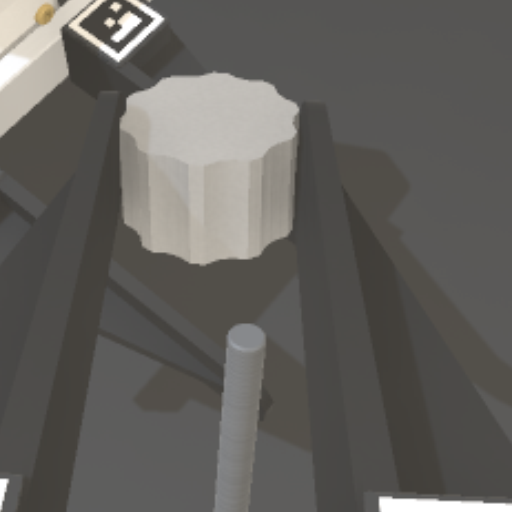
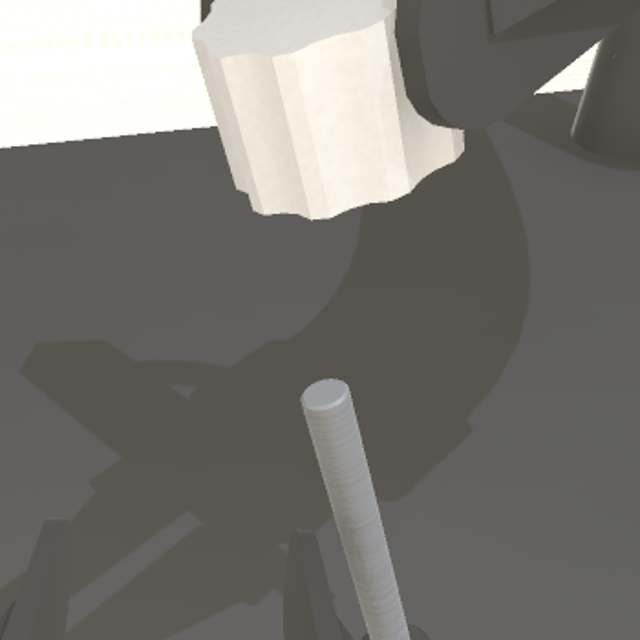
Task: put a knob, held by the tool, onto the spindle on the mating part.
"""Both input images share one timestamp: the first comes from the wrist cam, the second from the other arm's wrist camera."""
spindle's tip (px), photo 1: [247, 335]
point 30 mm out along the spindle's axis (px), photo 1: [260, 187]
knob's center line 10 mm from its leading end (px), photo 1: [209, 149]
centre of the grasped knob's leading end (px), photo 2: [350, 150]
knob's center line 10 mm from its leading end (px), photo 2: [330, 51]
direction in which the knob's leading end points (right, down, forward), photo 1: [0.00, 0.86, 0.51]
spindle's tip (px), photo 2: [324, 392]

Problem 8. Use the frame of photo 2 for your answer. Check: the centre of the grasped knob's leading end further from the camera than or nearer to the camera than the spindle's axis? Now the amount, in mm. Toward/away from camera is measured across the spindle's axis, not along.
2.1 mm nearer

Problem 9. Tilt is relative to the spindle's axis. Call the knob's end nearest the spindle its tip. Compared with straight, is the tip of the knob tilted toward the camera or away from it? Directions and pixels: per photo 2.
The tip is tilted 4° away from the camera.

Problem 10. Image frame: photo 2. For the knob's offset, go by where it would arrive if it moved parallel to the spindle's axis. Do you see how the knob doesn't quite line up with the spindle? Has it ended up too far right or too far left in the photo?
It's ended up too far right.

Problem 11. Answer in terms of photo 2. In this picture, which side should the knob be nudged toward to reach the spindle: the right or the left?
It should be nudged toward the left.
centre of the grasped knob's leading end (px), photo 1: [209, 209]
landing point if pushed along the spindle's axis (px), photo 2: [396, 383]
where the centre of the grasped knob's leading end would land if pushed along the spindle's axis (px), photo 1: [201, 359]
